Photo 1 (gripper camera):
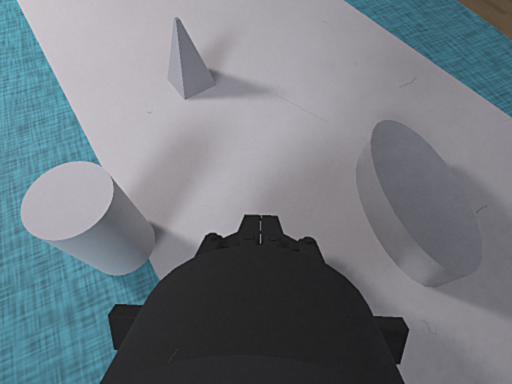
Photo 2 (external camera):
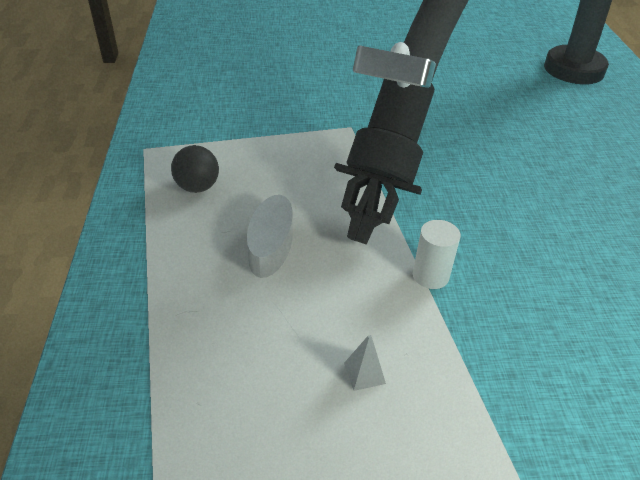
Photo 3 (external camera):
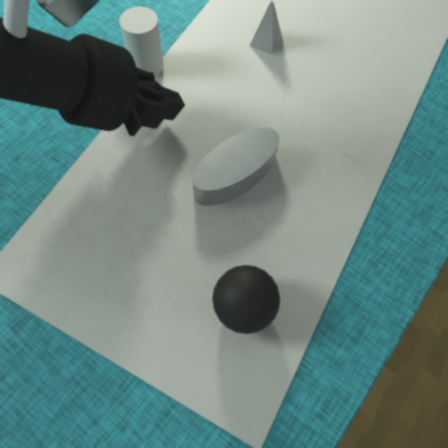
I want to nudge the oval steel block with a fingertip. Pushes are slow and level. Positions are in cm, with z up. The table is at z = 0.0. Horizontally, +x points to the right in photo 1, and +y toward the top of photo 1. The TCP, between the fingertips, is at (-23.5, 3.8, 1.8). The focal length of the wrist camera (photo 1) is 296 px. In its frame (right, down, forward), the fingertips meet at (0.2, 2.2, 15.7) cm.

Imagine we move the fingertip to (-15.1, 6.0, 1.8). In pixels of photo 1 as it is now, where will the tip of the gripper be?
(409, 196)

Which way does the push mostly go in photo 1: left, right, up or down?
right

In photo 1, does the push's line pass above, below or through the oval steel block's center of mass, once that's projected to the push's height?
Through it

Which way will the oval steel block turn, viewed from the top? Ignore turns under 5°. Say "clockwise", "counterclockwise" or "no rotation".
no rotation
